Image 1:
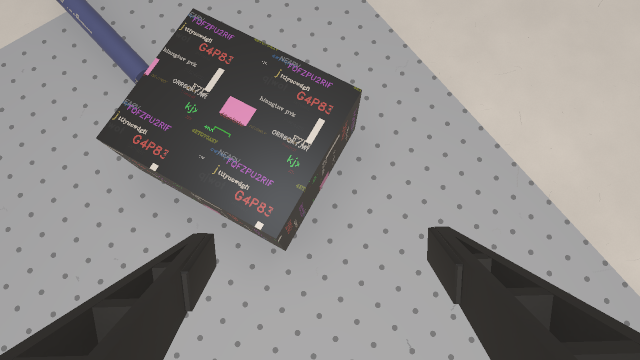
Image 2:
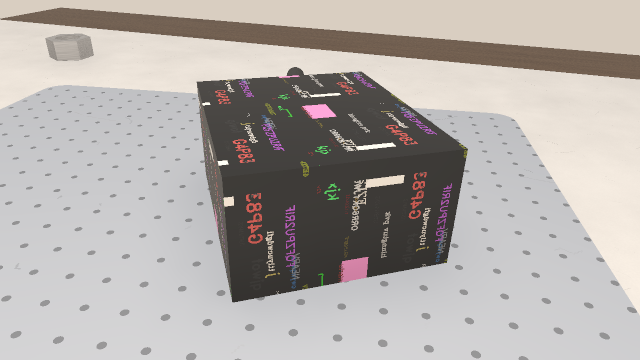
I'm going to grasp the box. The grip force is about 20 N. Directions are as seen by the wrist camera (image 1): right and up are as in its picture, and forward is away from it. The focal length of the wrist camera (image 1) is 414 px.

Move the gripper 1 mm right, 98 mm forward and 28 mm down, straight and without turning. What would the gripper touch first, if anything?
Nothing

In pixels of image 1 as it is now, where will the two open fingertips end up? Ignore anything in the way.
(259, 270) and (384, 266)

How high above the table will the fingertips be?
27 mm
